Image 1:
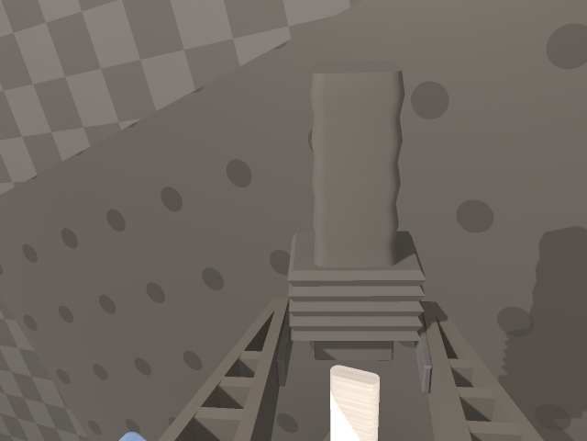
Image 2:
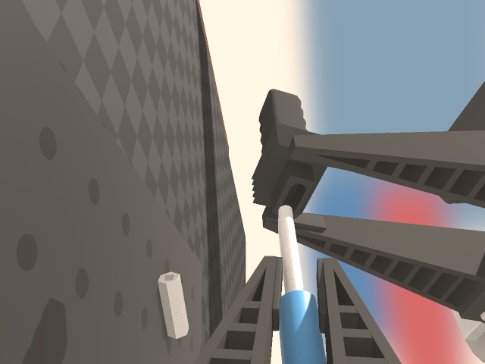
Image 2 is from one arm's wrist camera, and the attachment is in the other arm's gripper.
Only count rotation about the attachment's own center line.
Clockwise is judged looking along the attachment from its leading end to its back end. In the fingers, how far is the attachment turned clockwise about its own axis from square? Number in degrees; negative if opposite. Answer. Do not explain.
+3.2
